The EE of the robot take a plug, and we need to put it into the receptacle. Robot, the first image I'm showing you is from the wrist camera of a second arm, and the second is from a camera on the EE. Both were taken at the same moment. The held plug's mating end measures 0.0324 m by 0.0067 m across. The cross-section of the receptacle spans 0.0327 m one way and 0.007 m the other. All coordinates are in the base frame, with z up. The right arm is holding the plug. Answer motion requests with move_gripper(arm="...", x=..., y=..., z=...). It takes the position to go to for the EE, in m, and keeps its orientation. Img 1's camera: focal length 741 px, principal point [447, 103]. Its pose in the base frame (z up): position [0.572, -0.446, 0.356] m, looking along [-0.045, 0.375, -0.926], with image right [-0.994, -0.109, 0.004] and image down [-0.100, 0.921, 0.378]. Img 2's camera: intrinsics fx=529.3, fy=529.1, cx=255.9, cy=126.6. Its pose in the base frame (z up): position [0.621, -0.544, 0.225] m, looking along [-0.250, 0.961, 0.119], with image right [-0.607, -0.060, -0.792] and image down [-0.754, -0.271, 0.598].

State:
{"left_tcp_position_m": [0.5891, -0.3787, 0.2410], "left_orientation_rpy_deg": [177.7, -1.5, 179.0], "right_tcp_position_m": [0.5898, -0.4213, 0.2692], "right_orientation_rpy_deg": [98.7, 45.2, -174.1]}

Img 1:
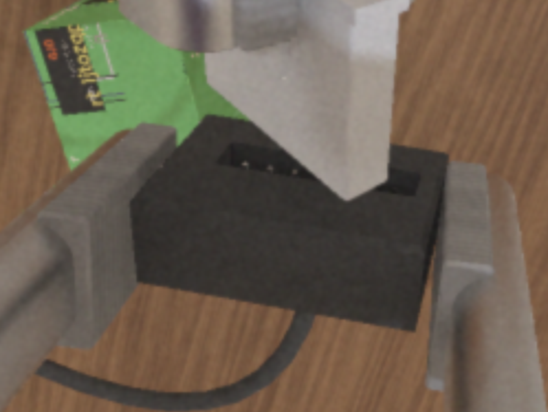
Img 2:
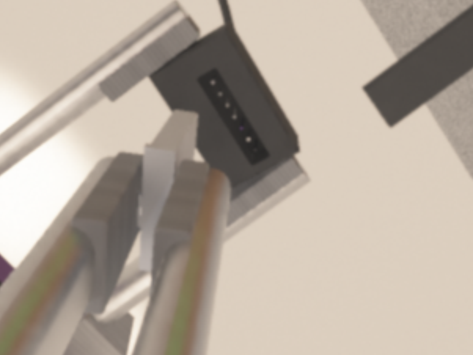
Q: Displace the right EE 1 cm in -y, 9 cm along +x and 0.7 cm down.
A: move_gripper(arm="right", x=0.6798, y=-0.4313, z=0.2622)
